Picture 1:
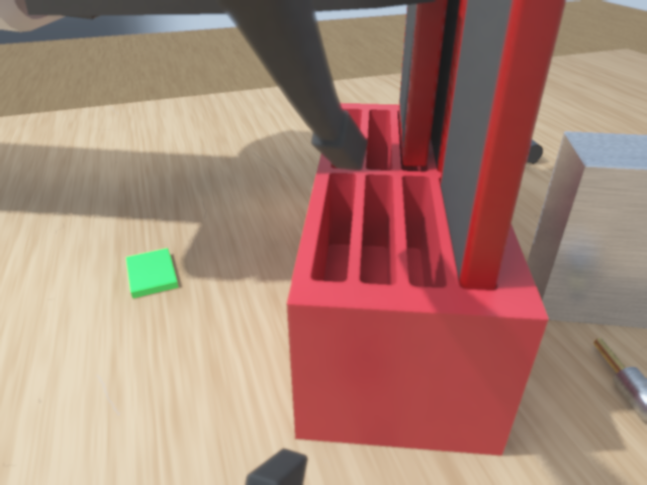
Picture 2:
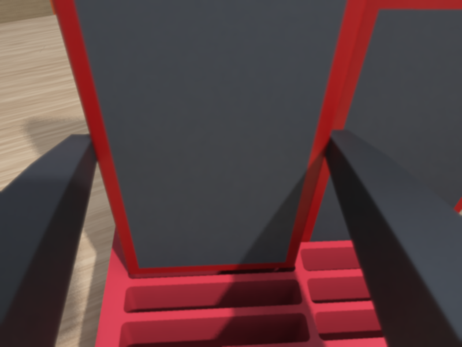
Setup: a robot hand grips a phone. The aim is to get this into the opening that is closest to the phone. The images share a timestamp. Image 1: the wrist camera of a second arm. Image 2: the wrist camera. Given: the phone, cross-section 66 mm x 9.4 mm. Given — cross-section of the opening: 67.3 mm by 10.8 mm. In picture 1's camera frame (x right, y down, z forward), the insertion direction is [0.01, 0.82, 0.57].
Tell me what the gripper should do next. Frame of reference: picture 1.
It's lined up and straight, so guide it straight in.
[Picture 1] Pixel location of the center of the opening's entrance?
(410, 137)
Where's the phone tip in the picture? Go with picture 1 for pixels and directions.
(410, 133)
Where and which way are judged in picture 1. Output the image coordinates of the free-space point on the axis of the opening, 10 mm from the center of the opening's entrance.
(413, 115)
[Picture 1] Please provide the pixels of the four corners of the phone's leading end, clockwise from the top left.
(400, 107), (415, 108), (424, 166), (404, 165)
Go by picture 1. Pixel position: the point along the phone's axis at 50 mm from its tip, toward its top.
(423, 12)
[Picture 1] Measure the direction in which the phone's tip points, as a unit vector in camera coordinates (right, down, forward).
[0.01, 0.82, 0.57]
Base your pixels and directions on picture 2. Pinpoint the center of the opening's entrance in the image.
(212, 263)
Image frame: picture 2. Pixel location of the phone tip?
(212, 261)
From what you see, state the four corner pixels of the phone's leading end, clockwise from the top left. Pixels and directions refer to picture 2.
(133, 256), (289, 250), (292, 266), (130, 273)
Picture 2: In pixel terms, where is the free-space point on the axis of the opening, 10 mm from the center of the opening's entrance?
(212, 249)
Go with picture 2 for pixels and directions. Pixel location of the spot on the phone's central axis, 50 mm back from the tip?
(212, 174)
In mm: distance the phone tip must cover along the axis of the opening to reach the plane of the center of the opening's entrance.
2 mm
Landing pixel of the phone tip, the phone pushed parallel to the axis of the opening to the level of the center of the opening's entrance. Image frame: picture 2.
(212, 263)
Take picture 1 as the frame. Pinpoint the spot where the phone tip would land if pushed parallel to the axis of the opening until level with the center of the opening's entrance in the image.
(410, 137)
